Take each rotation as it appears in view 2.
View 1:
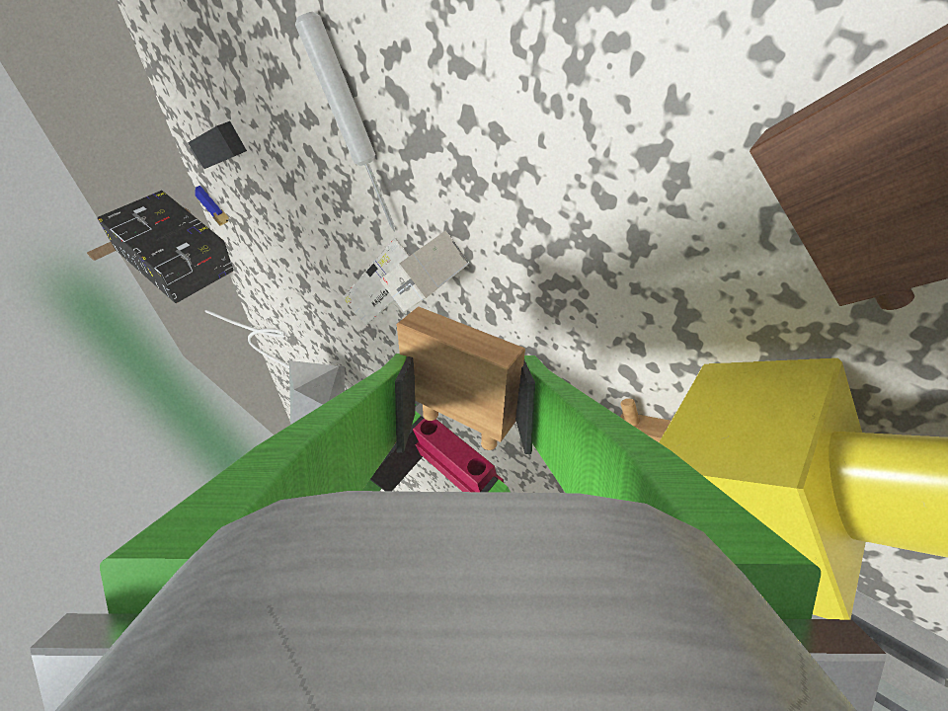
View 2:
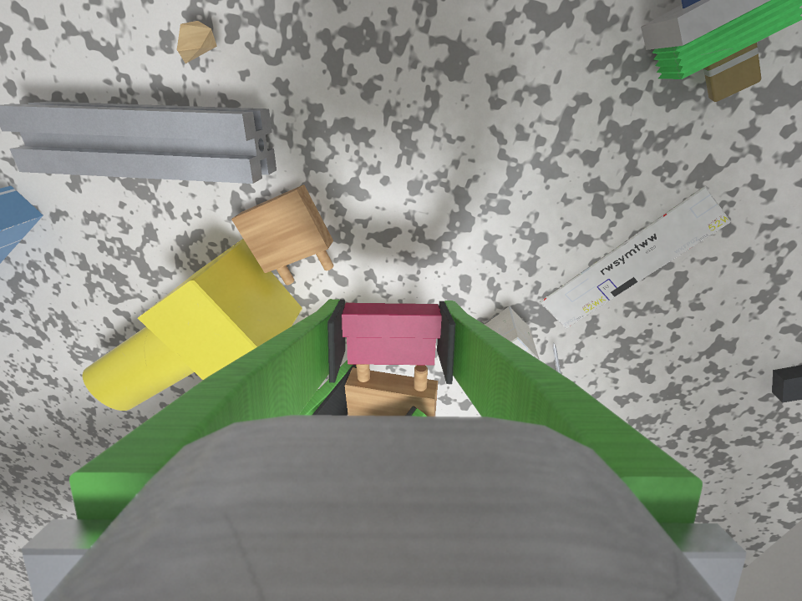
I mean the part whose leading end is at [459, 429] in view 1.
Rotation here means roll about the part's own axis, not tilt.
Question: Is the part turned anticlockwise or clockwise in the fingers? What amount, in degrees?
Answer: Anticlockwise, 32°
